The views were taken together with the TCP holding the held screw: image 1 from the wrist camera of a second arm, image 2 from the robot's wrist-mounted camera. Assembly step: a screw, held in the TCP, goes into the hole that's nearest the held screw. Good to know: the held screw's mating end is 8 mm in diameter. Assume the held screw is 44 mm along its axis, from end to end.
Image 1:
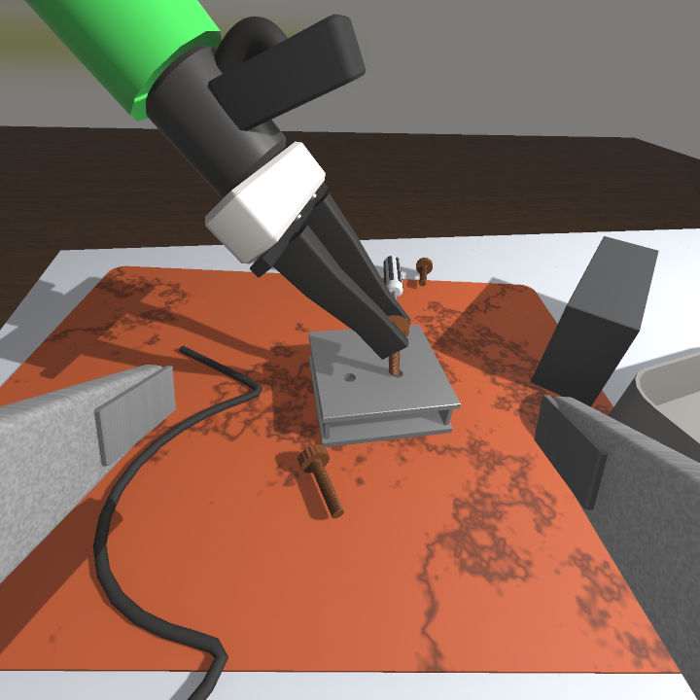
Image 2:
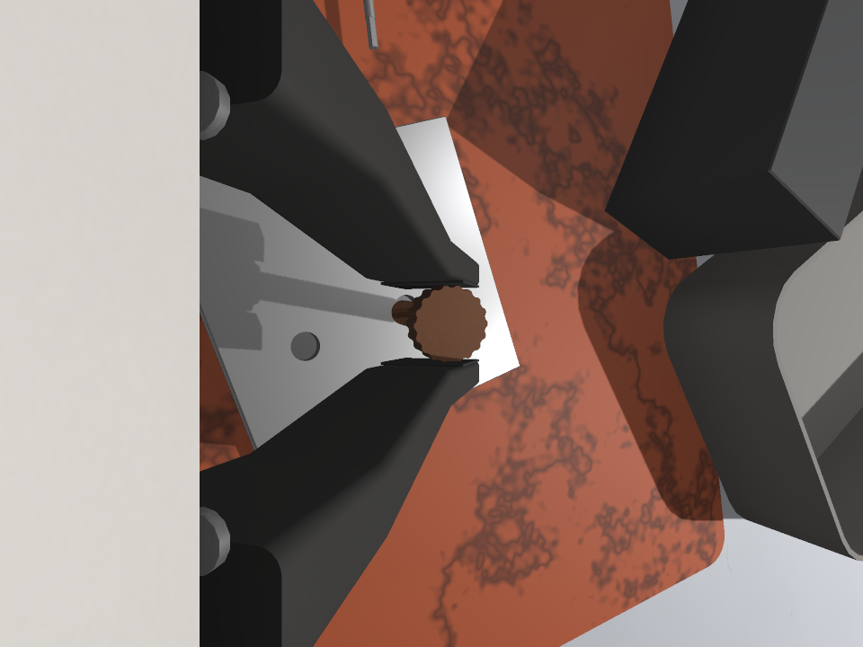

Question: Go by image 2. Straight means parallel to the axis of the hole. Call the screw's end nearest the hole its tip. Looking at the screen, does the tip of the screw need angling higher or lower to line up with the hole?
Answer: Lower
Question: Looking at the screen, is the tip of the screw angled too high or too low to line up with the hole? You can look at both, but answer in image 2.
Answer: Too high
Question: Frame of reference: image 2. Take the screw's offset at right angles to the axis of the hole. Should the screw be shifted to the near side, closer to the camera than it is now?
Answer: No
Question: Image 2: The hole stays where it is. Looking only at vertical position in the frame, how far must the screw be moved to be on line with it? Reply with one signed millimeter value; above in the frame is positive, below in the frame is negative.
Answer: +1 mm
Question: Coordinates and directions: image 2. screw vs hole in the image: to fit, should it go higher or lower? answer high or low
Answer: high
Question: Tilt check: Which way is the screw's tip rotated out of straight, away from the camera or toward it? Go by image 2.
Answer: The tip is rotated 6.3° away from the camera.
